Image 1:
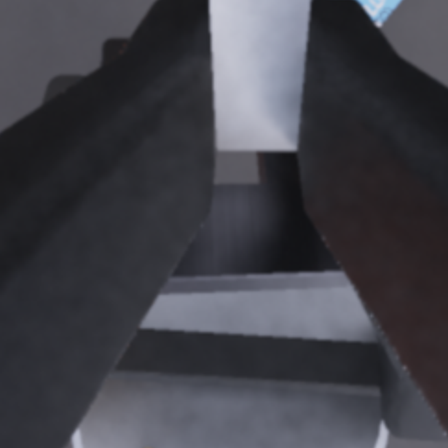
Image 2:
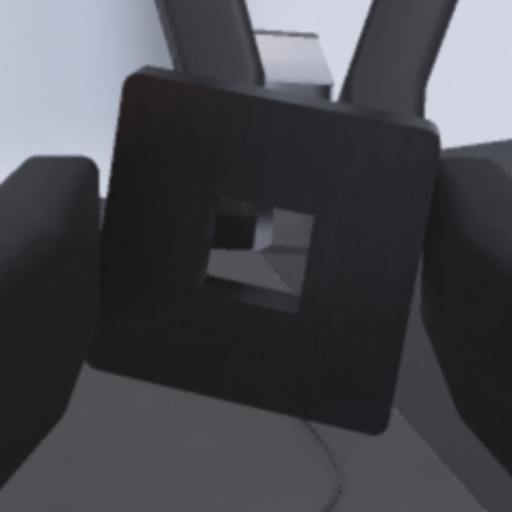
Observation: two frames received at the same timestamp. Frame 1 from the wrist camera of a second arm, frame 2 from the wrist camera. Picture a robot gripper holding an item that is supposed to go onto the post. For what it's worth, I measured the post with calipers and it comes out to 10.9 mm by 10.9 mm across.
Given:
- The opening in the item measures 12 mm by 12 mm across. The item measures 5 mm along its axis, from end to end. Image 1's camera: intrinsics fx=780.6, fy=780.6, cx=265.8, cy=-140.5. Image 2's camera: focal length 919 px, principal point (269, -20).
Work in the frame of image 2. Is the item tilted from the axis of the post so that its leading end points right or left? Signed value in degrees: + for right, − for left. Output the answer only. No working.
+9

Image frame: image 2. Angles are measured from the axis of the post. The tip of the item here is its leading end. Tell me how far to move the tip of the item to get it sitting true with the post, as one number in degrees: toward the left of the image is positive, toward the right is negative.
9°

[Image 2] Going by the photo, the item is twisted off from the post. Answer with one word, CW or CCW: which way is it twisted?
CW

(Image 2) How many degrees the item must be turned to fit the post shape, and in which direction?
5° counterclockwise

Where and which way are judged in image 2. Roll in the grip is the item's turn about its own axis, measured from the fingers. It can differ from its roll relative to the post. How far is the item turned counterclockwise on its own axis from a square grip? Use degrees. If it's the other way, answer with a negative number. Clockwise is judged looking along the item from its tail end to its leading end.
-9

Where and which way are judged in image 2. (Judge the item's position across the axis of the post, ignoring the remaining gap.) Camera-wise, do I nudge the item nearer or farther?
farther

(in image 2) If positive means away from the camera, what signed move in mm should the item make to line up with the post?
+1 mm

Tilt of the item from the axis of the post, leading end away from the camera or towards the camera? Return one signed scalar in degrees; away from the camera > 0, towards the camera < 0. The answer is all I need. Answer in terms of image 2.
+1

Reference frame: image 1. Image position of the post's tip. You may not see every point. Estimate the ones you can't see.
(256, 121)

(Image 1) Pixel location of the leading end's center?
(223, 144)

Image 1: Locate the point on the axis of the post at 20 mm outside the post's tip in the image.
(255, 186)

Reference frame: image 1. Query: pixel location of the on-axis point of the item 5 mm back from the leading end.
(218, 160)

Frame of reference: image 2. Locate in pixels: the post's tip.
(299, 221)

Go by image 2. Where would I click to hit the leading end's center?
(261, 238)

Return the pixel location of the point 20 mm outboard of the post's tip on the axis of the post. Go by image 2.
(308, 290)

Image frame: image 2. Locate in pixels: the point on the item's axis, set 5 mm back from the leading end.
(255, 254)

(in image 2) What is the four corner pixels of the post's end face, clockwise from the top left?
(274, 193), (327, 197), (323, 248), (271, 244)

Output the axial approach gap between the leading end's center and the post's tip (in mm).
7 mm

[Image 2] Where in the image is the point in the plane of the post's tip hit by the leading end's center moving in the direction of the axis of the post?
(261, 218)

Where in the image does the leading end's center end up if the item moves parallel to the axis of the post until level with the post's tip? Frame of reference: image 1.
(222, 121)
